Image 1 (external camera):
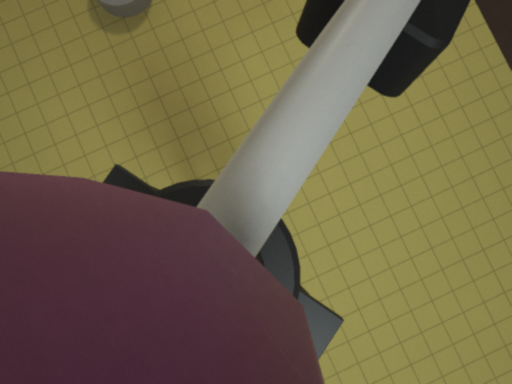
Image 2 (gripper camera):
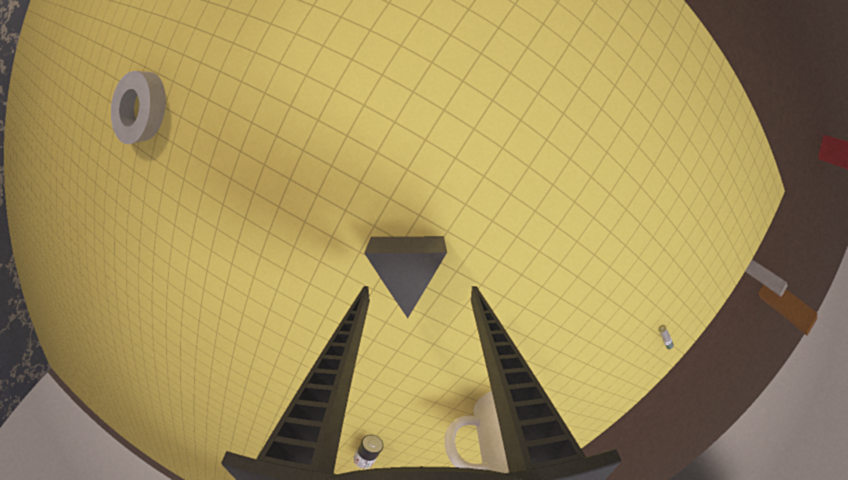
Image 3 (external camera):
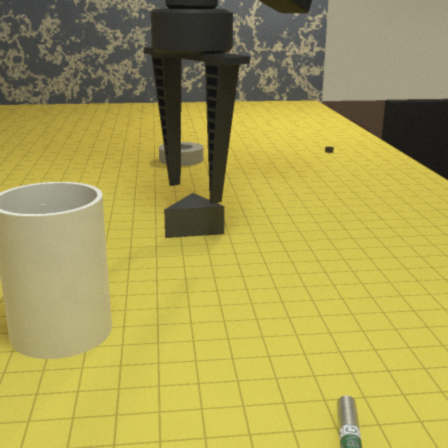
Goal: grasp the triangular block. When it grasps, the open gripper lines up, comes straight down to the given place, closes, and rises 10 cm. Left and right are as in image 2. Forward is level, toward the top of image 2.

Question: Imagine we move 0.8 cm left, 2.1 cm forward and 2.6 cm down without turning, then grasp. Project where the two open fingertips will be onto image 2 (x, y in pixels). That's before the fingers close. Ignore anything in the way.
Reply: [361, 245] and [456, 245]

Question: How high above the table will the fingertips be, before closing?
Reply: 1.5 cm

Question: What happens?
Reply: It's held firmly, and lifts cleanly.
